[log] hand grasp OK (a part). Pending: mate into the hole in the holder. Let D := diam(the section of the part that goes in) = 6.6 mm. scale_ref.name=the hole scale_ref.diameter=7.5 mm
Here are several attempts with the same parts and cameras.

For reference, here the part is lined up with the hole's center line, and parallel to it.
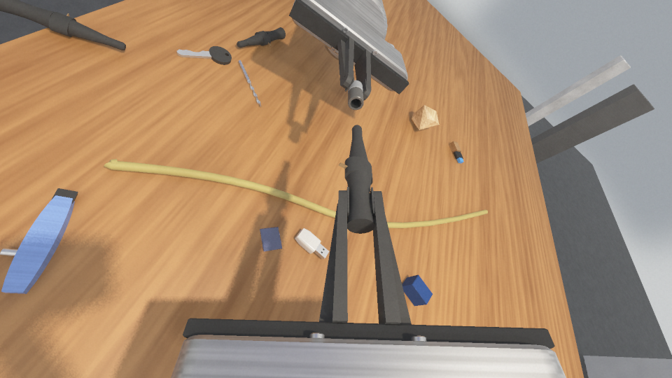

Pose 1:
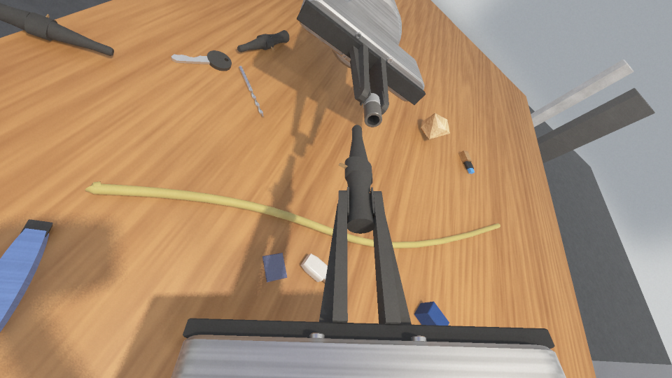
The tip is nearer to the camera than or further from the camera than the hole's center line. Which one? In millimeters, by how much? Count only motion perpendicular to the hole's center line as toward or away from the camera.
further, 4.4 mm
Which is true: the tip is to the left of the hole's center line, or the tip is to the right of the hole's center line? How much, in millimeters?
left, 11.0 mm

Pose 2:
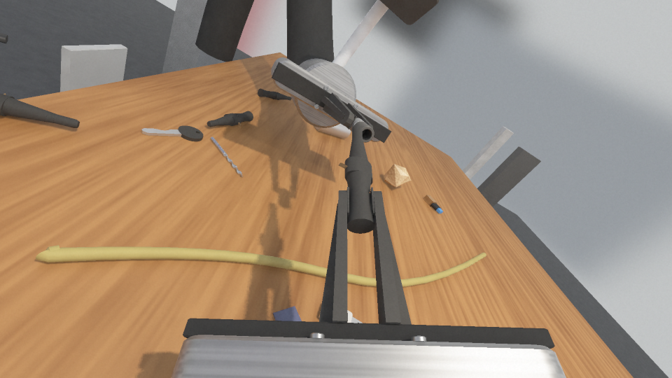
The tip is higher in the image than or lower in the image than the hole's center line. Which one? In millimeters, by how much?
higher, 5.8 mm
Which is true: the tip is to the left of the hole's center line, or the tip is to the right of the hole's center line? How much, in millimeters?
left, 7.6 mm

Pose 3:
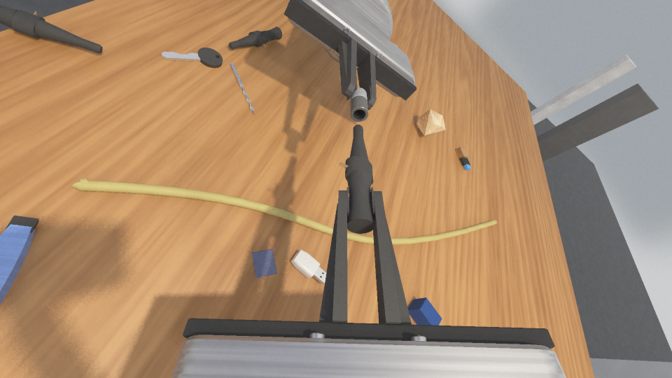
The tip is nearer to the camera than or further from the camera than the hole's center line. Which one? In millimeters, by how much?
further, 8.4 mm
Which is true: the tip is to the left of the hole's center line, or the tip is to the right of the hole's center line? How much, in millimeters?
left, 1.3 mm

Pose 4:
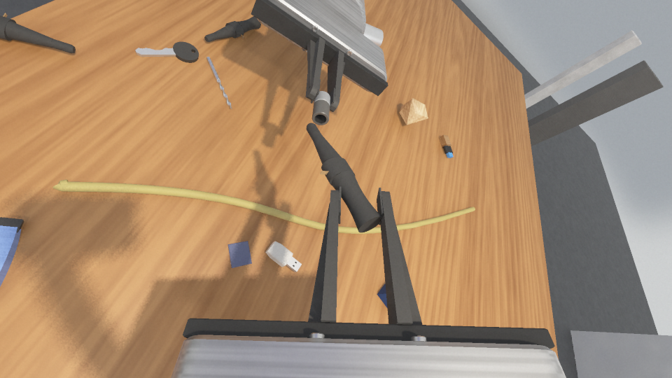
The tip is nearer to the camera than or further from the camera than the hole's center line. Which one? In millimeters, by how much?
nearer, 4.4 mm
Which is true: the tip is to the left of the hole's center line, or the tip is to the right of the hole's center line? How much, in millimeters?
left, 6.2 mm
